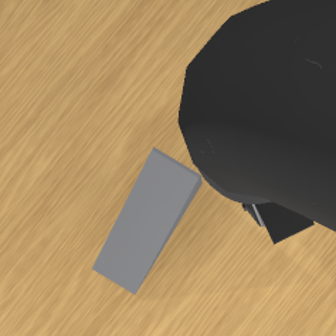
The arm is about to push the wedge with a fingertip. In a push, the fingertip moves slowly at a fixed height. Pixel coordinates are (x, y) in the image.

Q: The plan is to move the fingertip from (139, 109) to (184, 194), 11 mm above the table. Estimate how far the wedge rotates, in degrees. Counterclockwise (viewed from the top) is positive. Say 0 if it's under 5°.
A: -52
